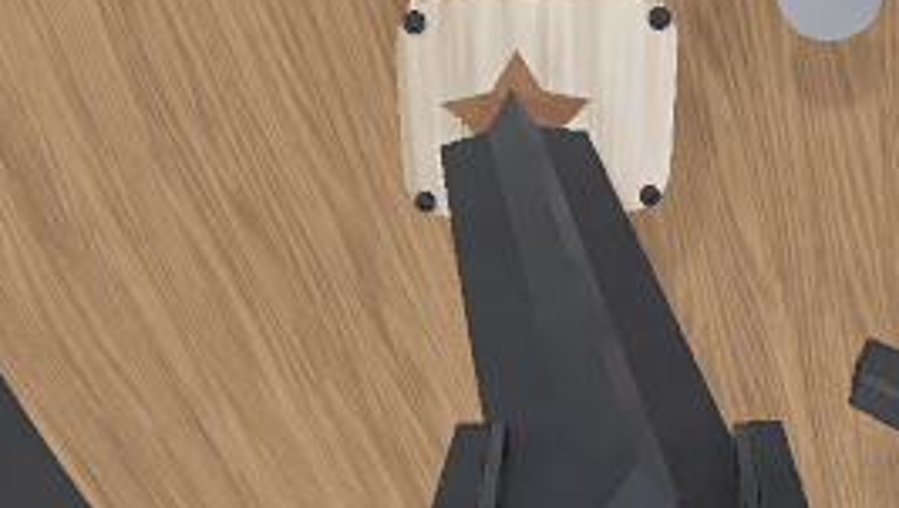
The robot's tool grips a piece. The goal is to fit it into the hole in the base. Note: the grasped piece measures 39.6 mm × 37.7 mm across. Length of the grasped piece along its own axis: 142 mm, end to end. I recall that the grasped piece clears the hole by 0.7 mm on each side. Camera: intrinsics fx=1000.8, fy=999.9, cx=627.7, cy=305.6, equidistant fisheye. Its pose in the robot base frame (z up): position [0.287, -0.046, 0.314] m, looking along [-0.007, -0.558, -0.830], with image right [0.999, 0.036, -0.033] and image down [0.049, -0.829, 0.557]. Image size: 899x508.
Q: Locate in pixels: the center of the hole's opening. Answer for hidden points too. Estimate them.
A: [517, 124]

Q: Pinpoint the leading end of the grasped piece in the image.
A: [514, 159]

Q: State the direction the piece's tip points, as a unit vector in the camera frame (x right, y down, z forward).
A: [-0.22, -0.55, 0.81]

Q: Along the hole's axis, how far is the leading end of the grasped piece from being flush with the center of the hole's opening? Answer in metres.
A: 0.0126 m

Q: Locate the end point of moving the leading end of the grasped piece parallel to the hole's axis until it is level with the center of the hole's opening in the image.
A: [513, 140]

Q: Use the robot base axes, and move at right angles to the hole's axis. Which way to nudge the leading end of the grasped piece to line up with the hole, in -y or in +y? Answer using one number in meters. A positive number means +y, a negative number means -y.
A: 0.0049

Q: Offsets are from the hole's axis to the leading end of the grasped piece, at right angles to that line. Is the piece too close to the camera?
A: No.

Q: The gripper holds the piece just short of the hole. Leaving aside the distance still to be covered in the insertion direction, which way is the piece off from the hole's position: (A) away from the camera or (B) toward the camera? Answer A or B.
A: A

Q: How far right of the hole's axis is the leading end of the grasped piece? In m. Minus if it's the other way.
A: -0.0011

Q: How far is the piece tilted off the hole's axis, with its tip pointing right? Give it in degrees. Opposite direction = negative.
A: -6

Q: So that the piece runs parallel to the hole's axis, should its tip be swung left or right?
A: right

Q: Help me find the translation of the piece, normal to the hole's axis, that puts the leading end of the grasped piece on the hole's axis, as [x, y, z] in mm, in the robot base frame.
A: [1.0, 4.9, -0.2]

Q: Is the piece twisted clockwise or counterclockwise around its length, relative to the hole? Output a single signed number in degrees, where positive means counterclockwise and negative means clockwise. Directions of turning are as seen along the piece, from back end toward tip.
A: 2

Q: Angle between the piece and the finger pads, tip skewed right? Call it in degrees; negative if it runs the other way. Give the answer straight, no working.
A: -12
